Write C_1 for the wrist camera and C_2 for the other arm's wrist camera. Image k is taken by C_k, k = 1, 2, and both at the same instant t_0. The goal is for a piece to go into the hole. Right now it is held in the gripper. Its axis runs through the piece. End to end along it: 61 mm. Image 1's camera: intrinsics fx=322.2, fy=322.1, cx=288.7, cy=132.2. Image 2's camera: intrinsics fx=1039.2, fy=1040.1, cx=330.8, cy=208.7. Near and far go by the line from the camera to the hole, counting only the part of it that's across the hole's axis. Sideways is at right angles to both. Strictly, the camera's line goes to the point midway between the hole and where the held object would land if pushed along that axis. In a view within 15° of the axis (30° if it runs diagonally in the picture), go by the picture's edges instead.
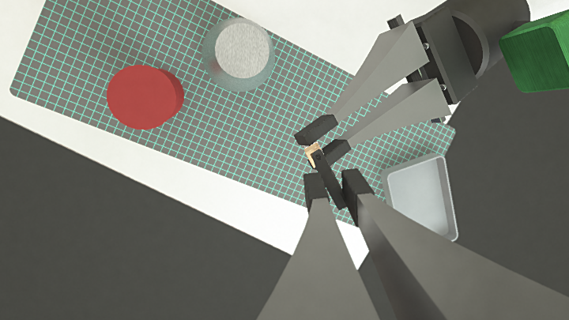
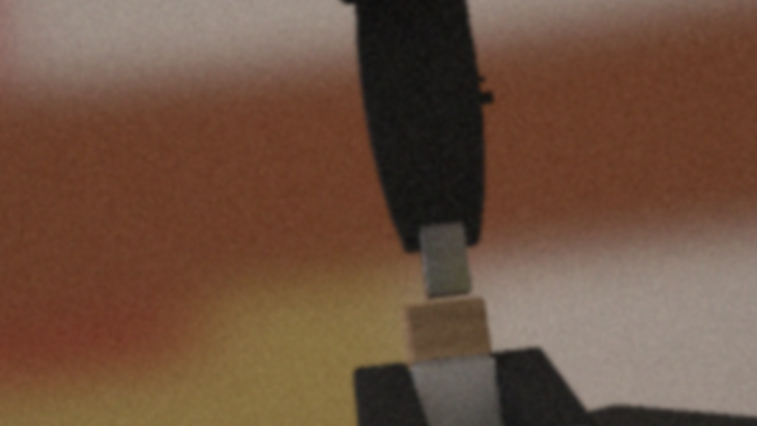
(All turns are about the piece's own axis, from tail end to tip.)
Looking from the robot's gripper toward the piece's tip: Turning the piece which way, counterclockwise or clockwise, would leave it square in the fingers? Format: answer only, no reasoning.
Clockwise
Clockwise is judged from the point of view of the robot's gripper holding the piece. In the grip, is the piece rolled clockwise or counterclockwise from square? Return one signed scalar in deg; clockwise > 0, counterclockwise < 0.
-22.7
